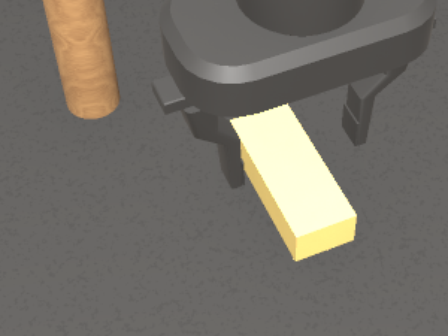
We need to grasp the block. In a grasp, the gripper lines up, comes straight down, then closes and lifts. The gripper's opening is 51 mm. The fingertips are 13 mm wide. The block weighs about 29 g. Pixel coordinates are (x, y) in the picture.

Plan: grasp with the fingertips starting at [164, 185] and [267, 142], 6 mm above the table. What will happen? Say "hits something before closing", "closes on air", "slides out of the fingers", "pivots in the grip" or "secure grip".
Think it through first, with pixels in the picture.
Way in: a finger hits the block at [262, 117].
Answer: hits something before closing
